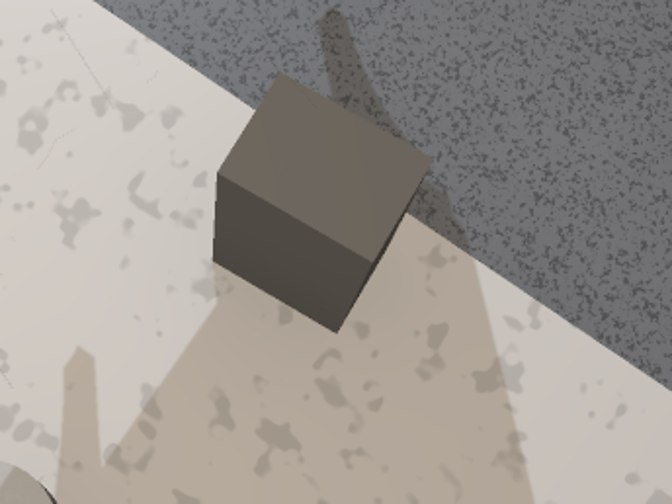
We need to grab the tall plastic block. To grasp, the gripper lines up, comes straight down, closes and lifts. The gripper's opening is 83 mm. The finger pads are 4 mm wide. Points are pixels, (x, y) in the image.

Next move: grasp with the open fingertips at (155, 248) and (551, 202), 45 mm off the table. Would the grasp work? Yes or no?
No
